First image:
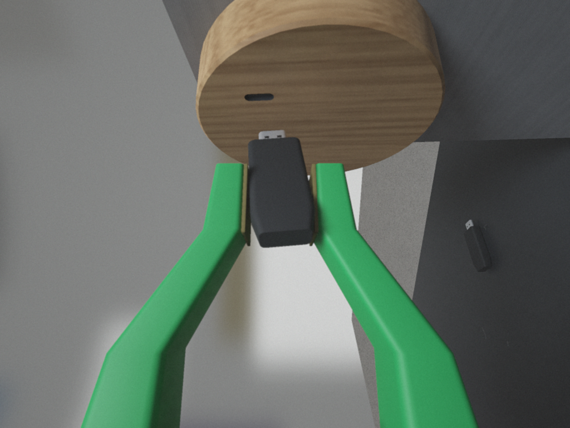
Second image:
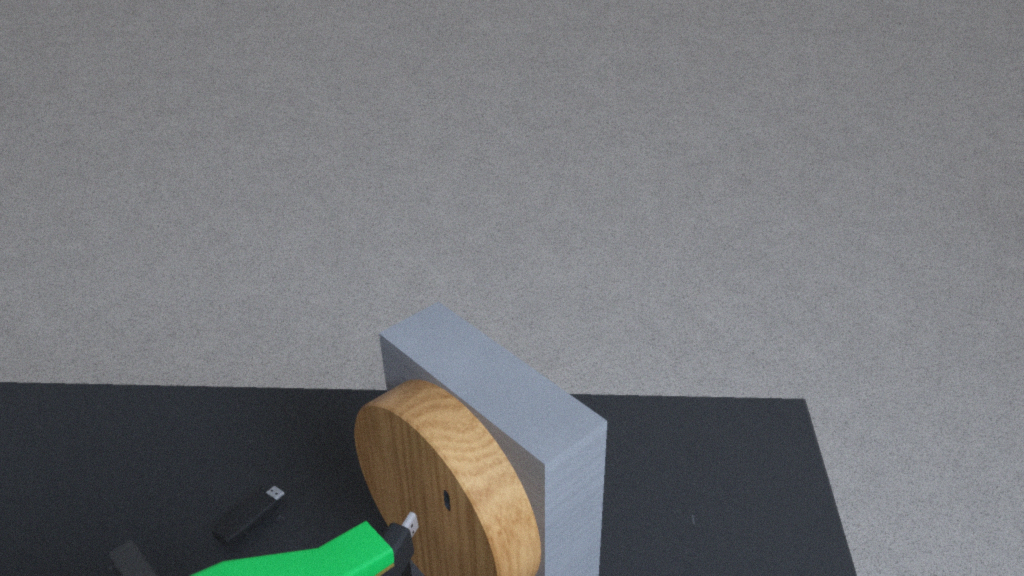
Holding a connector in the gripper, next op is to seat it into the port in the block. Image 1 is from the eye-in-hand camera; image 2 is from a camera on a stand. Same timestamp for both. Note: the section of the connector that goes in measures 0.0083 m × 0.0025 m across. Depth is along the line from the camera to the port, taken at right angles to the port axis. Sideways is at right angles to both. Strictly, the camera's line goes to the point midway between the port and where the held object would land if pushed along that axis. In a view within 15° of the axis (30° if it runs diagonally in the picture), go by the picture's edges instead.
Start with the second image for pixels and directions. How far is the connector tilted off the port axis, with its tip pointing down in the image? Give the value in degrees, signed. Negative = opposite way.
-22
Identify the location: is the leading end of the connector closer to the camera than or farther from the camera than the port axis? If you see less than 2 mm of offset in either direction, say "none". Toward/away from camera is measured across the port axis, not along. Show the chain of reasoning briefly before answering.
The second image: tip at (414, 519), port at (446, 500)
The first image: tip at (272, 133), port at (259, 97)
Let g be the gap along the axis, d the offset away from the second image's camera, and s the offset downward in the second image
s ≈ -0.8 mm
In the second image it looks 11.7 mm out along the axis: 0.93 g + 0.37 d = 11.7
In the first image it looks 4.3 mm across the axis (right is positive): 0.88 d + 0.47 s = 4.3
Solving: g = 10.5 mm, d = 5.3 mm
=> Farther
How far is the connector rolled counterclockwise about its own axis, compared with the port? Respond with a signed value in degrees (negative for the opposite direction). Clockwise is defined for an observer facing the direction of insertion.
-3
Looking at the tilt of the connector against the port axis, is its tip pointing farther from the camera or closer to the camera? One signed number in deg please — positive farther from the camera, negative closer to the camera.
8
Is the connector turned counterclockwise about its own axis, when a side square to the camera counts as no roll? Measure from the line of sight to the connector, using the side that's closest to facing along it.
Yes
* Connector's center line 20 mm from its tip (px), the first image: (278, 178)
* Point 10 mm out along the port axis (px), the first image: (258, 125)
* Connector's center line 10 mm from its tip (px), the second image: (398, 544)
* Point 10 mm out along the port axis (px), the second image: (421, 517)
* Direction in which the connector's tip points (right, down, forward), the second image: [0.43, -0.63, 0.65]
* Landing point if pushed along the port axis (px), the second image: (440, 501)
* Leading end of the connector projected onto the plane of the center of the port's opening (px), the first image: (272, 104)
